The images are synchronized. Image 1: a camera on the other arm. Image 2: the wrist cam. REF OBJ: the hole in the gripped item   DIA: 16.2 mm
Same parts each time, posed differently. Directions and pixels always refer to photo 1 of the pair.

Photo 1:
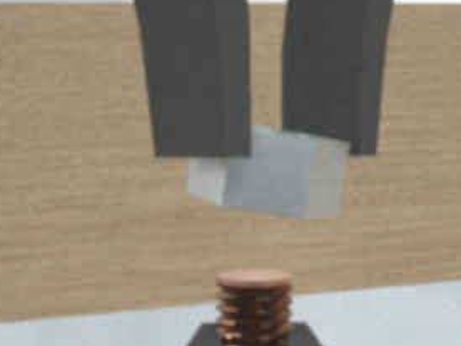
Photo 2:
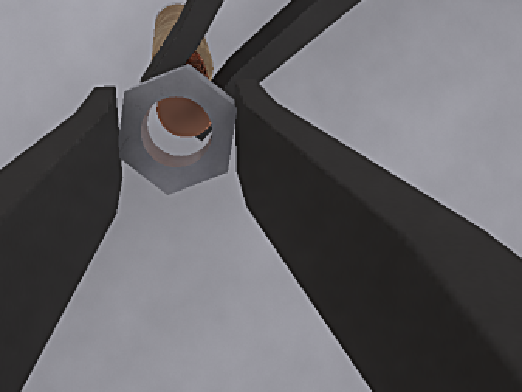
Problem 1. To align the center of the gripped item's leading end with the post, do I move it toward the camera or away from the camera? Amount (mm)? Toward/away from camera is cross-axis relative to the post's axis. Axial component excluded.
toward, 1 mm
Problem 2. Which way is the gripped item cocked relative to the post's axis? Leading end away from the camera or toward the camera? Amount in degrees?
away, 3 degrees

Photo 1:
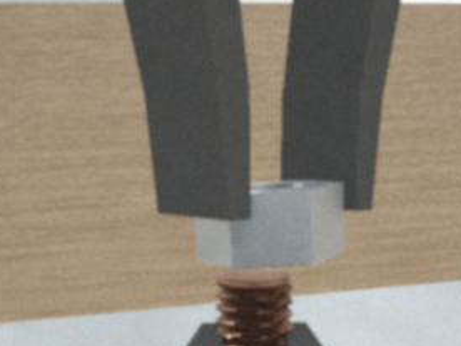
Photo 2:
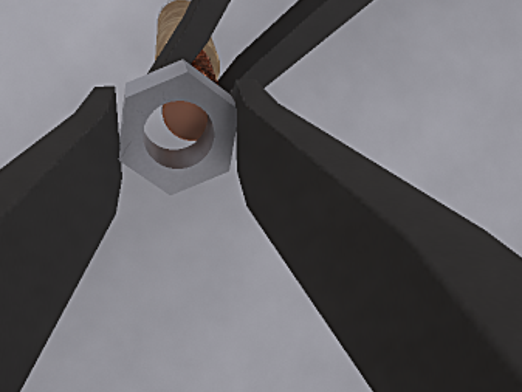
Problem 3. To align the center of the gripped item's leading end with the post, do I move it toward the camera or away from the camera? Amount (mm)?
toward, 3 mm
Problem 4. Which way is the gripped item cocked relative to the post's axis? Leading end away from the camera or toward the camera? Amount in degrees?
away, 2 degrees

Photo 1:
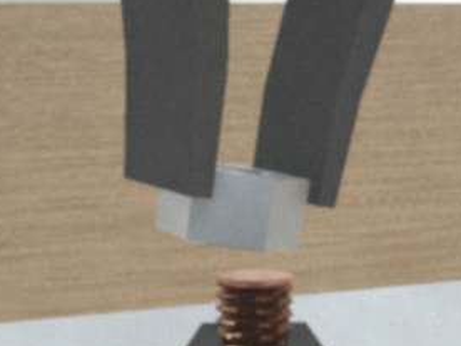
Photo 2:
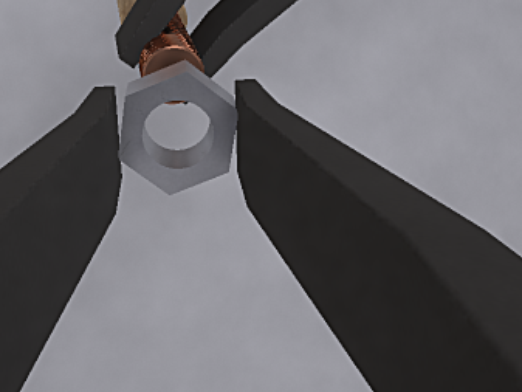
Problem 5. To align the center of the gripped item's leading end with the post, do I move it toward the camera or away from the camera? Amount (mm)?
toward, 7 mm
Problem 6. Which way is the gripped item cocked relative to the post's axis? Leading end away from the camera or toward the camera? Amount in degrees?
away, 2 degrees

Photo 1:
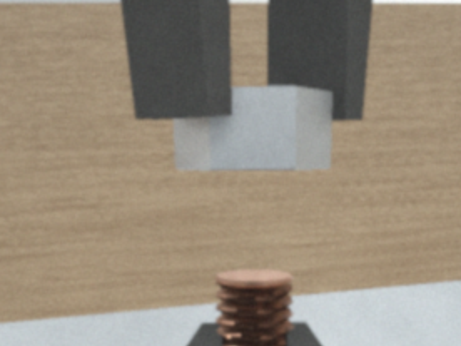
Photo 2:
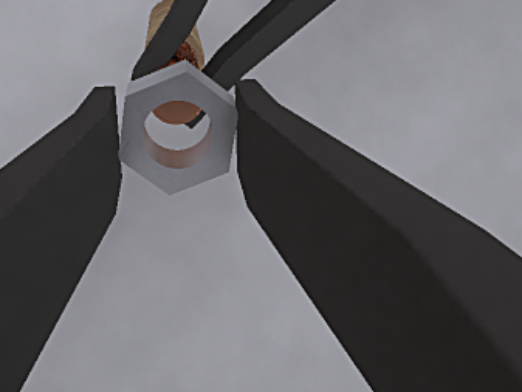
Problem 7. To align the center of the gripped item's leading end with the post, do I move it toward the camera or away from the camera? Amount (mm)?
0 mm
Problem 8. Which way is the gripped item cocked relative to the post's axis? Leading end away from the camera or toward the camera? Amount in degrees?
0 degrees

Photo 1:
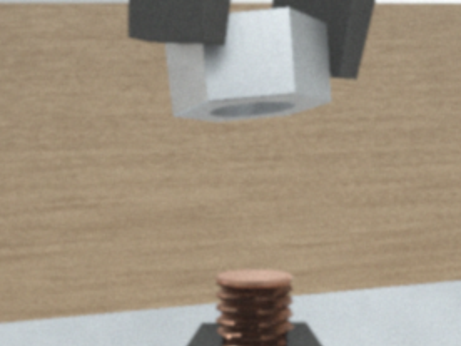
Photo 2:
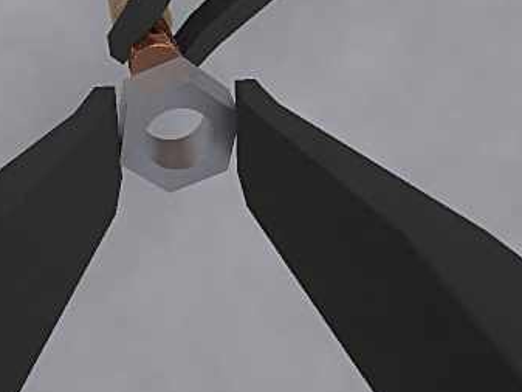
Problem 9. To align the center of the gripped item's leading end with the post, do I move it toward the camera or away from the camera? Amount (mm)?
0 mm
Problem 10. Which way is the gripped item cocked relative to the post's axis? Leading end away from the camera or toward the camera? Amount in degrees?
toward, 5 degrees

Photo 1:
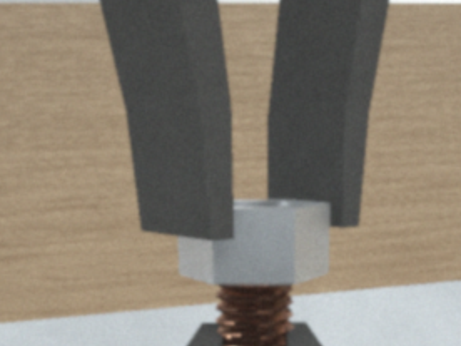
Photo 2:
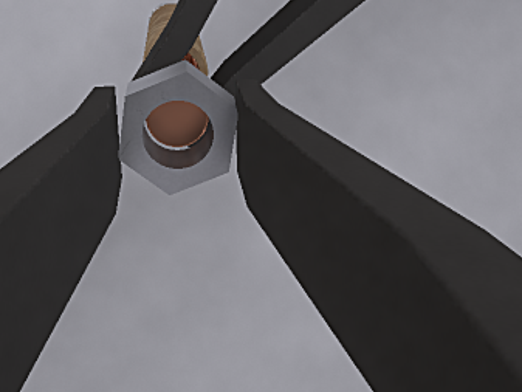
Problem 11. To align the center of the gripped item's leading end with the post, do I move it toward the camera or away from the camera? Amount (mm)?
0 mm
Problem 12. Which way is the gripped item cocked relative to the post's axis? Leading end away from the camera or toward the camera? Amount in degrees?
0 degrees
